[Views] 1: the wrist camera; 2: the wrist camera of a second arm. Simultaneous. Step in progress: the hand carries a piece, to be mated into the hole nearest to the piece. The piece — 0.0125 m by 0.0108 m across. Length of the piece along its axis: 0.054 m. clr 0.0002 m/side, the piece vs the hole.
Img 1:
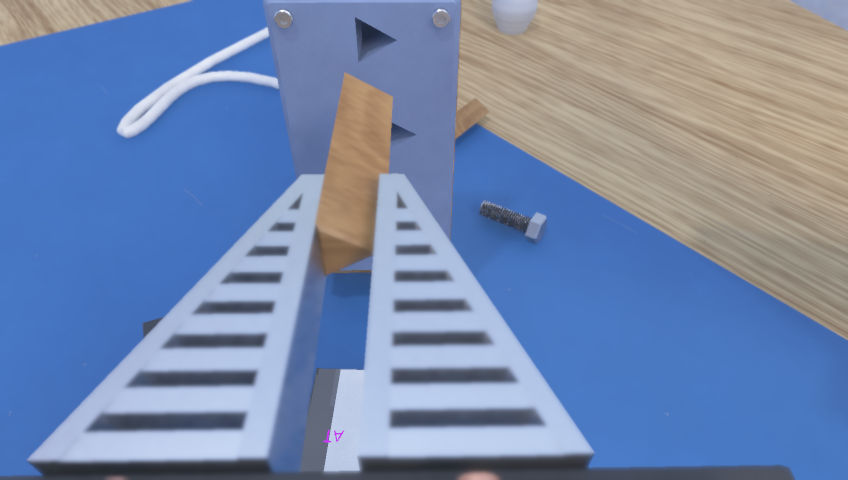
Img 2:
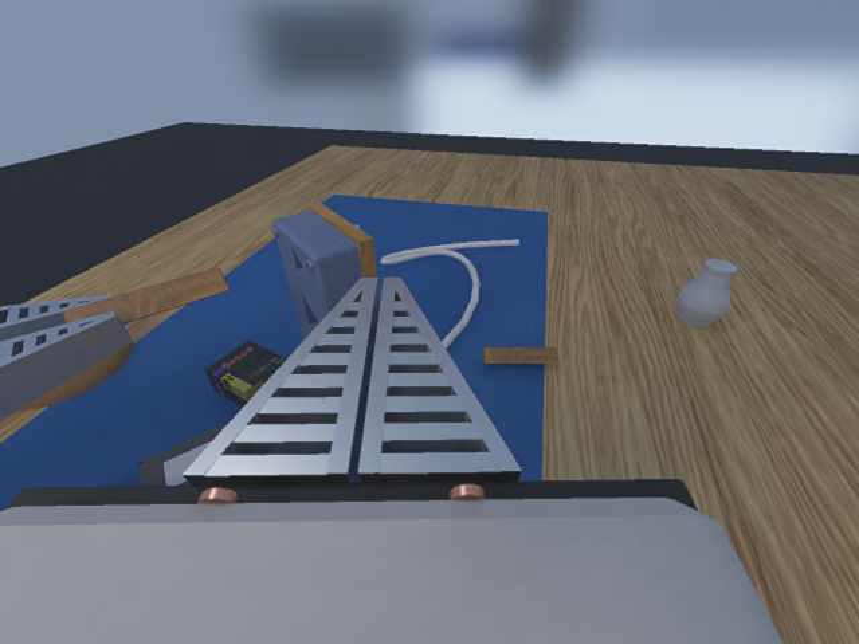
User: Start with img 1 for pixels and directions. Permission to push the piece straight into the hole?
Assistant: Yes. It's lined up and straight, so slide it straight in.
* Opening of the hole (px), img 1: (370,40)
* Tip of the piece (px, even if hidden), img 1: (362,95)
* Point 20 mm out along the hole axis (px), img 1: (365,72)
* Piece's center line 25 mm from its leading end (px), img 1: (354,155)
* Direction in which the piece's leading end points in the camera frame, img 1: [-0.01, -0.68, 0.74]
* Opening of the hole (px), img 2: (297,260)
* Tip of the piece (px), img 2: (226,282)
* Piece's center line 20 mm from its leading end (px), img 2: (174,298)
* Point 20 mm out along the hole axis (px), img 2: (253,273)
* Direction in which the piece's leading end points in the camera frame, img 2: [0.80, -0.37, 0.47]
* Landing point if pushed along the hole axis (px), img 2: (297,260)
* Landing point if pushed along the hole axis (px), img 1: (370,40)
